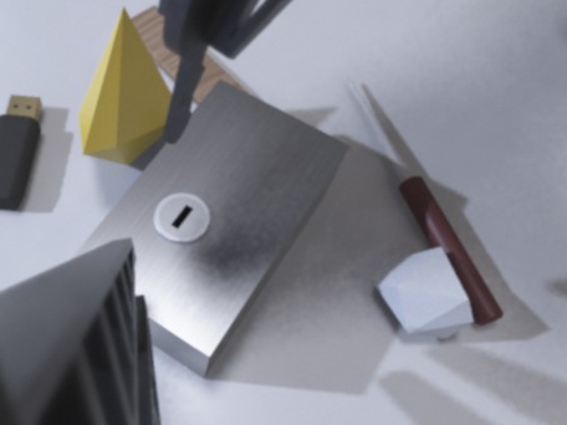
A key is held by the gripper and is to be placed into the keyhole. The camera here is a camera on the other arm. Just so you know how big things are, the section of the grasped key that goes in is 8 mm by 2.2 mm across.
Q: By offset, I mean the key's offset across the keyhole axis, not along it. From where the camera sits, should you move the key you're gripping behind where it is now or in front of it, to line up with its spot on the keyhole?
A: Behind

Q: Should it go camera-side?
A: No.

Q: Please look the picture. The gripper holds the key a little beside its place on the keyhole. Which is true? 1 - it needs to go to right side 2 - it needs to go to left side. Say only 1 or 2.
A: 1

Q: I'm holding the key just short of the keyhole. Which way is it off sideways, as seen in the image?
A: Left.

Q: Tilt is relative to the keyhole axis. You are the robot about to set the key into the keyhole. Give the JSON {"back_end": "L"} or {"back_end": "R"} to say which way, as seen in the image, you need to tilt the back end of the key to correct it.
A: {"back_end": "L"}

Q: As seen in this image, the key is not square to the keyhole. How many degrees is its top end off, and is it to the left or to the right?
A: 10 degrees, to the right
